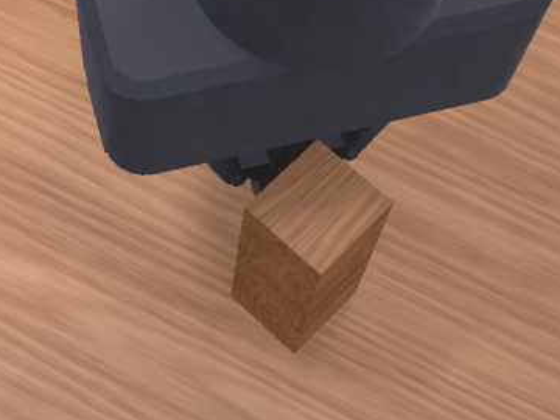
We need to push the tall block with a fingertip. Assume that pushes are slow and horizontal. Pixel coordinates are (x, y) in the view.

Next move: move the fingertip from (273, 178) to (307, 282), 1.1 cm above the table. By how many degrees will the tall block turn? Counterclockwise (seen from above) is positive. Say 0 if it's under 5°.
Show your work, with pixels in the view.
In the view, it goes mostly down.
The center of mass is at (305, 253). Projected to the push's height, it's at (296, 283).
The push's line passes right of the center of mass.
Pushing down, right of the center of mass, turns it clockwise.
Answer: -31
